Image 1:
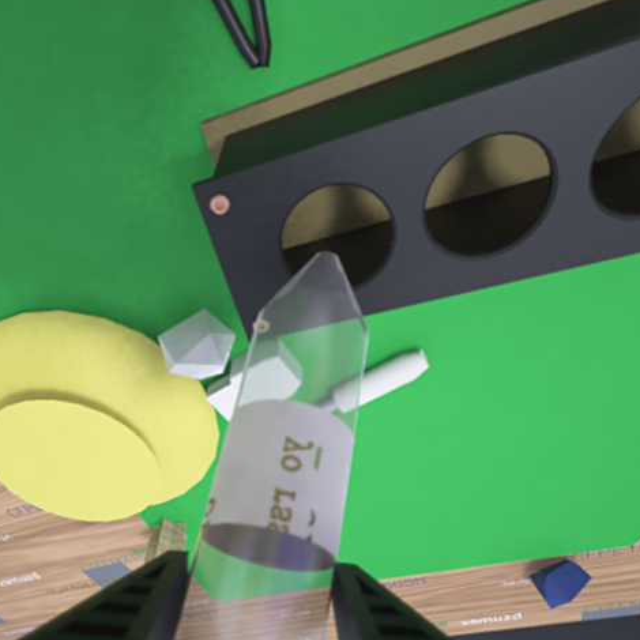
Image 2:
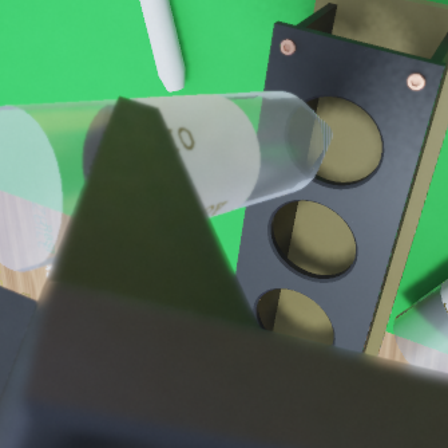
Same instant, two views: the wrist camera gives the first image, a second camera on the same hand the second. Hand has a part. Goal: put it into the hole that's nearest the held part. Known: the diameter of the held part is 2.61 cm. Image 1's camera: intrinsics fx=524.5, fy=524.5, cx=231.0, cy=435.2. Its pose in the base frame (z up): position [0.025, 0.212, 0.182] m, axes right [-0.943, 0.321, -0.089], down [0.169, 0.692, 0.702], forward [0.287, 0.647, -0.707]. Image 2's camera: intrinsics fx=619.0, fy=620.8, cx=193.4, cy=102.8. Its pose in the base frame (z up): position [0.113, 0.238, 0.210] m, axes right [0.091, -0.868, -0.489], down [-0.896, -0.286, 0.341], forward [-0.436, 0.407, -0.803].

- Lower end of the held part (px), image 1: (326, 261)
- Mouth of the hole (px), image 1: (336, 243)
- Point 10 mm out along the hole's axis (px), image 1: (338, 261)
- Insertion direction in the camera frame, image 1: [0.09, -0.70, 0.71]
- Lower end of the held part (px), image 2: (322, 134)
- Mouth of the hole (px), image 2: (332, 143)
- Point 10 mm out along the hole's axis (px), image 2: (320, 157)
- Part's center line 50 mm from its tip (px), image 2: (212, 153)
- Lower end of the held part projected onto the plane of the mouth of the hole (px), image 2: (325, 130)
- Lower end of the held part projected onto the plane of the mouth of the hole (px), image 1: (325, 256)

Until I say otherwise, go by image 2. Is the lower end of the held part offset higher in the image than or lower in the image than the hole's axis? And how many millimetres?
Higher, 3 mm

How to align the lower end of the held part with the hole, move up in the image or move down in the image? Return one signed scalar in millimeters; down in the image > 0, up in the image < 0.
3

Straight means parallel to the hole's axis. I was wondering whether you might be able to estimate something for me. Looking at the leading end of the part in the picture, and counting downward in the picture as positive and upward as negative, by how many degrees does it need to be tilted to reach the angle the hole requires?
-15°

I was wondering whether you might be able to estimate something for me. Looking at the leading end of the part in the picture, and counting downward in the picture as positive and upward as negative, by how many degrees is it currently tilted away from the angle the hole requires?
+15°

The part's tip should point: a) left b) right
a
